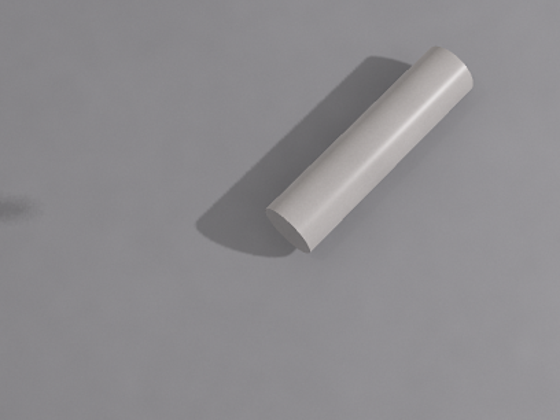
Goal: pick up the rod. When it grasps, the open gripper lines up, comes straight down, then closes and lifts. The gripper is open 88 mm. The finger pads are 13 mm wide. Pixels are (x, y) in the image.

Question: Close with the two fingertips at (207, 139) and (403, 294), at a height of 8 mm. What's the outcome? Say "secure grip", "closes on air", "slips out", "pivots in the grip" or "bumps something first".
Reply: secure grip
